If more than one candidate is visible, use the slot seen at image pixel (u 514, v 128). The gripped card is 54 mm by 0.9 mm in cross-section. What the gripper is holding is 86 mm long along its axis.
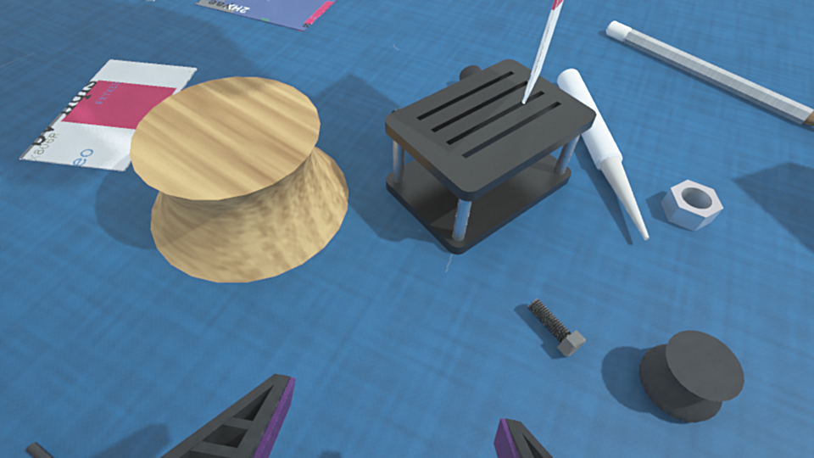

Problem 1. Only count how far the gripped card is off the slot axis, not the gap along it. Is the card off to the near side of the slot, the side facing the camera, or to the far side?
far
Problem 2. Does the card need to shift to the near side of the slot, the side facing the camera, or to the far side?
near
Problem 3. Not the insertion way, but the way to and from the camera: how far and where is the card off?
3.8 mm too far from the camera
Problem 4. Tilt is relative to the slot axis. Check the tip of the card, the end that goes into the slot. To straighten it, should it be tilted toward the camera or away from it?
Away from it
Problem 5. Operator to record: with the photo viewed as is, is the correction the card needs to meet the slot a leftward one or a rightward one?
Leftward
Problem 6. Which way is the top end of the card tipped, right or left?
It's tipped right.
